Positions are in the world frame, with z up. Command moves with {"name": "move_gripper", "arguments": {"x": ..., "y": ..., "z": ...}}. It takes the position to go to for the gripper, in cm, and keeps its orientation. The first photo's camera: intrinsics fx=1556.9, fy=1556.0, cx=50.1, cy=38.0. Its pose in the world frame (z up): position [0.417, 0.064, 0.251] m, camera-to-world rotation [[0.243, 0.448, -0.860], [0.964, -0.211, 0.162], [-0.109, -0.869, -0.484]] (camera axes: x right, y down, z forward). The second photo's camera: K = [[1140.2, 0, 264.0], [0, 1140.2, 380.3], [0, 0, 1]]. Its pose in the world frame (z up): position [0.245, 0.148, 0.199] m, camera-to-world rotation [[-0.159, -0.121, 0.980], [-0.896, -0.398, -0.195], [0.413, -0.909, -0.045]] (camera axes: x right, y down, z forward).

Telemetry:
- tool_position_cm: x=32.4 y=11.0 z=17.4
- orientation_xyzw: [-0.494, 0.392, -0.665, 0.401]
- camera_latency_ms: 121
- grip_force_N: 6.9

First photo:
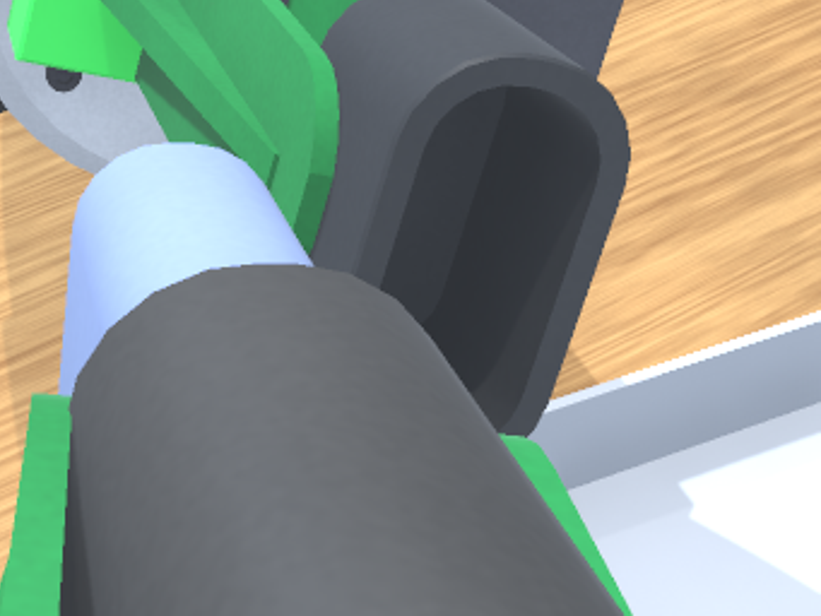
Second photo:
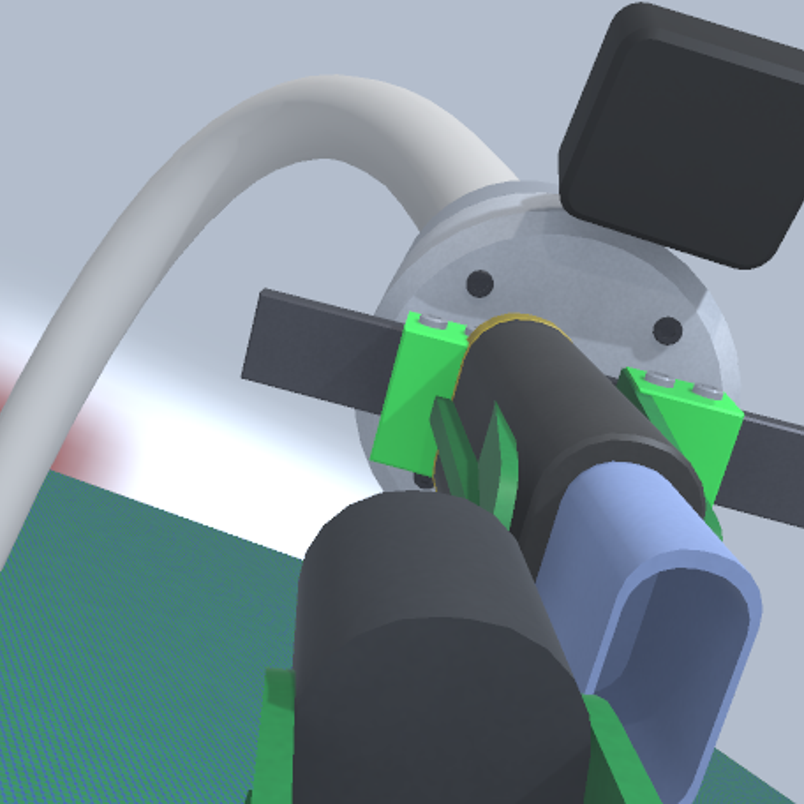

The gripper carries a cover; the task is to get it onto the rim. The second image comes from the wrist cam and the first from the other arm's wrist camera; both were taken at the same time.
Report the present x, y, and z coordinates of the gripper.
x=32.4 y=11.0 z=17.4

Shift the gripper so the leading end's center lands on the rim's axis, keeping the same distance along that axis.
{"name": "move_gripper", "arguments": {"x": 32.0, "y": 8.5, "z": 17.8}}
